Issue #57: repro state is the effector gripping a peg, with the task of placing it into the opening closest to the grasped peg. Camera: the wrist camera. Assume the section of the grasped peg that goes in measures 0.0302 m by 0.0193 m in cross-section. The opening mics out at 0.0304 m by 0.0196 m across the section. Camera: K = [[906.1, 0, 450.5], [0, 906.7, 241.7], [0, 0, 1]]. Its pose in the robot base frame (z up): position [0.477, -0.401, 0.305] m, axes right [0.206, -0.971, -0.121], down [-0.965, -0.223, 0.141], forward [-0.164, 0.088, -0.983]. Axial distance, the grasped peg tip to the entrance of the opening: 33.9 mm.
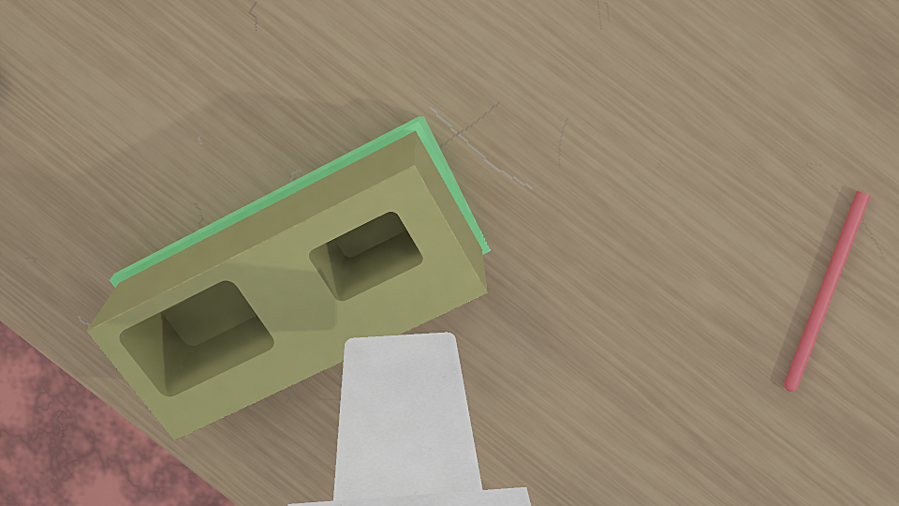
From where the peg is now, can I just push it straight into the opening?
No. Swing the peg's rear end 3° to the left and 4° away from the viewer, pivoting on its tip. Roll it 26° anticlockwise, as seen from its rear end. Shift the peg 13.0 mm to the left and 15.7 mm toward the viewer. Then guide it straight in.
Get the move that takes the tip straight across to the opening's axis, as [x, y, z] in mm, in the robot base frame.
[13.7, 13.6, 6.3]
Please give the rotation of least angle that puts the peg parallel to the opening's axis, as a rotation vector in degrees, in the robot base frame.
[-2, -4, -1]
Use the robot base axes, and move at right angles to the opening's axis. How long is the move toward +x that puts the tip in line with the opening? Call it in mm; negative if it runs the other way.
13.7
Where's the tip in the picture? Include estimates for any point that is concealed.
(401, 365)
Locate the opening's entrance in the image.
(366, 257)
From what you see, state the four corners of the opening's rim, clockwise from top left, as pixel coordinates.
(305, 253), (394, 208), (425, 261), (338, 303)
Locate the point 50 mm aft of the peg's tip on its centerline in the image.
(407, 473)
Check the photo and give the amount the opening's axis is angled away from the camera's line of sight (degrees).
26°
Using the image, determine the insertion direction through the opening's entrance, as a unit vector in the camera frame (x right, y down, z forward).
[-0.02, -0.41, 0.91]
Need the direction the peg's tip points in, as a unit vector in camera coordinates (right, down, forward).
[-0.08, -0.35, 0.93]
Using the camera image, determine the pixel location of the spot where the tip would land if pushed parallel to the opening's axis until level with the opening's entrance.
(404, 306)
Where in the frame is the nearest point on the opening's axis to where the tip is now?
(358, 311)
